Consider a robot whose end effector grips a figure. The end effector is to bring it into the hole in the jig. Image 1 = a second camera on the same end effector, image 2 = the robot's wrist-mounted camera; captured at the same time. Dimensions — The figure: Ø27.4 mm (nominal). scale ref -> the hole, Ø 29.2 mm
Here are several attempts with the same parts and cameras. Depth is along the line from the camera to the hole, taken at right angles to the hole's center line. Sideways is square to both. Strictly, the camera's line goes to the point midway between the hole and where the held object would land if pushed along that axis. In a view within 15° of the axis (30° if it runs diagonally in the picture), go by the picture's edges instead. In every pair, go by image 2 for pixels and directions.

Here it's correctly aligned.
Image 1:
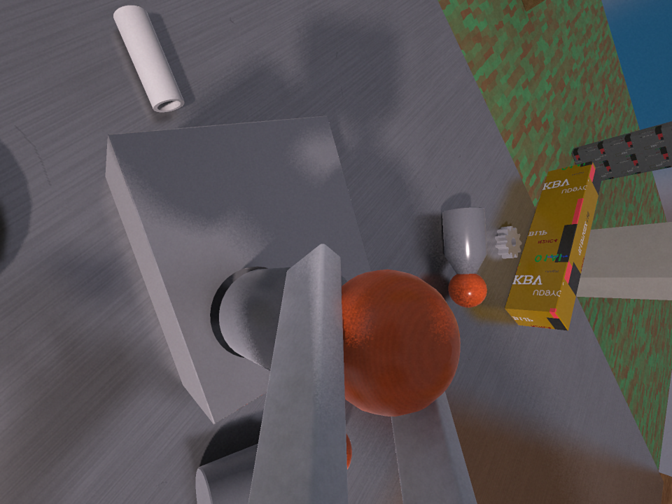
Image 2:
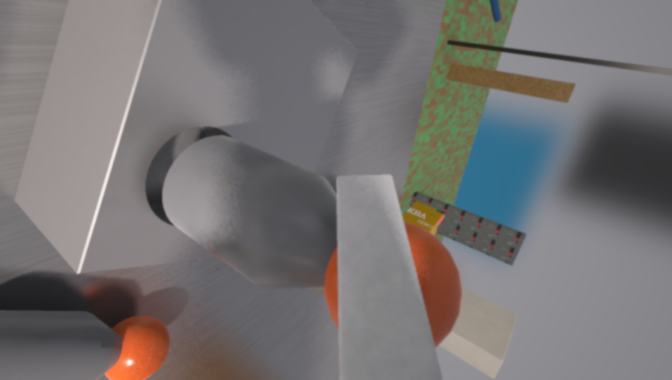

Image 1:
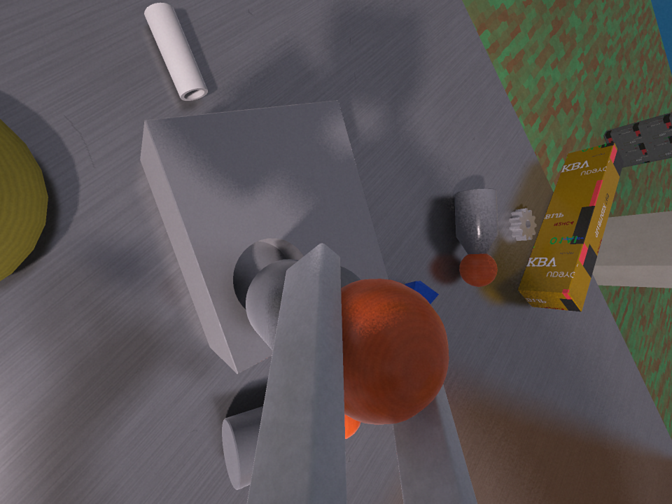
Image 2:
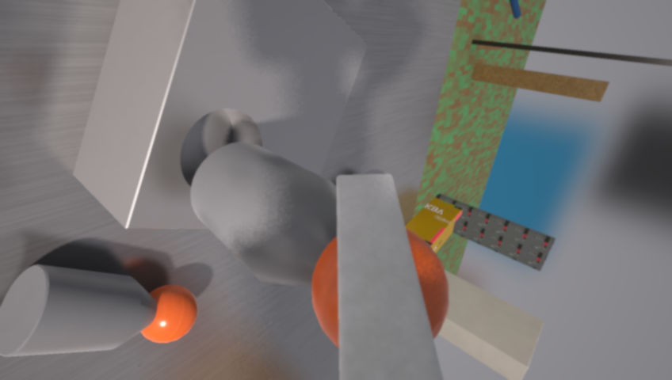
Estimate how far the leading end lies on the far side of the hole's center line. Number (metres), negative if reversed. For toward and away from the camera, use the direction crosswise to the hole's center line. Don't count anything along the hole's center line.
-0.0008

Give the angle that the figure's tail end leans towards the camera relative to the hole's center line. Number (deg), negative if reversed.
7
